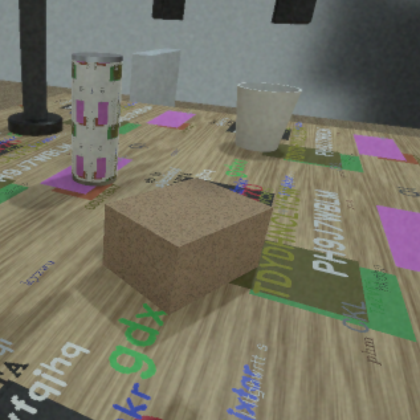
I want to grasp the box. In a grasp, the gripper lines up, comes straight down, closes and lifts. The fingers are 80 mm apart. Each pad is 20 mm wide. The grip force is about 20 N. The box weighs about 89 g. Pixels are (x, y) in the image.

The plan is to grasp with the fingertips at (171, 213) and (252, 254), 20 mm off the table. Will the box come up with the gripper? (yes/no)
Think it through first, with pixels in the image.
Way in: clear.
The fingers overlap it by 31 mm from their tips.
Width at the pads: 70 mm
Once gripped, the pads press on it head-on.
Weight: about 89 g
Center of mass: (185, 236), 28 mm horizontally from the middle of where it's gripped
The pads can hold that.
Answer: yes
